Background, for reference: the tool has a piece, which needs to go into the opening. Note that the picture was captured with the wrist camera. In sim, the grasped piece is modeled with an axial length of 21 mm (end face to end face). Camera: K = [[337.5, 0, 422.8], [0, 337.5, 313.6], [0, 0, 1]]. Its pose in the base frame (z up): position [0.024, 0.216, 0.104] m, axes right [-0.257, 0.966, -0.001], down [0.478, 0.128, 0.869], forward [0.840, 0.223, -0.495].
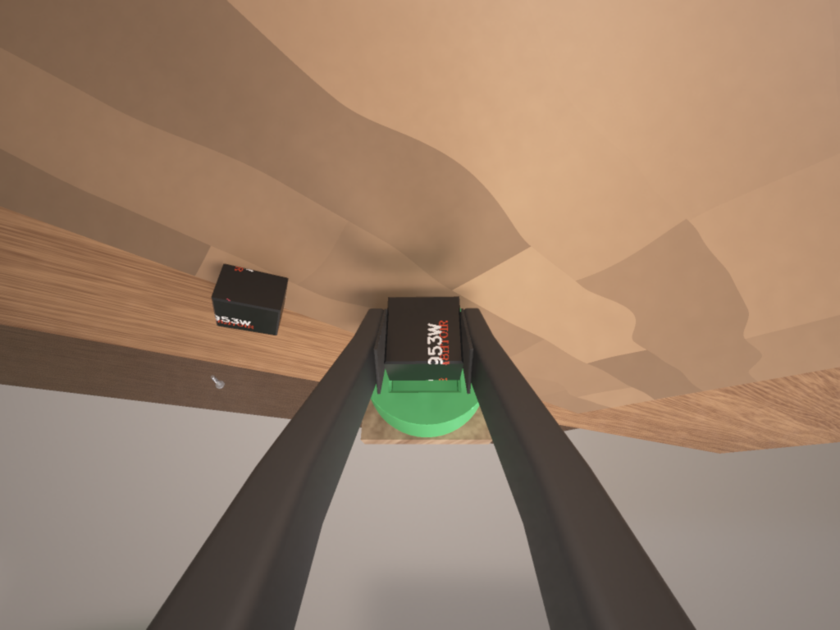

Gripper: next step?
It's lined up and straight, so slide it straight in.
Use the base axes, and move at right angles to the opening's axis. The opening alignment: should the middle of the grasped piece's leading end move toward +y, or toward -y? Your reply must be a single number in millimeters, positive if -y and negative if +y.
0.0
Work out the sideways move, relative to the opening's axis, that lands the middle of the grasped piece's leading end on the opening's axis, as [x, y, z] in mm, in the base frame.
[0.0, 0.0, 0.1]
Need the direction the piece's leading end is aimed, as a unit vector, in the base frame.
[0.96, 0.28, 0.00]
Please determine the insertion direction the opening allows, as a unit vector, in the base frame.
[0.96, 0.27, 0.00]
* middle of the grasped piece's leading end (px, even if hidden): [424, 348]
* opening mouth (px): [424, 358]
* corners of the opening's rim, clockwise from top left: [394, 329], [455, 329], [458, 389], [391, 390]
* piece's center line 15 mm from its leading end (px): [423, 334]
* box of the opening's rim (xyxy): [391, 329, 458, 390]
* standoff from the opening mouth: 11.5 mm
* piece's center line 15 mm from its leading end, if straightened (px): [424, 334]
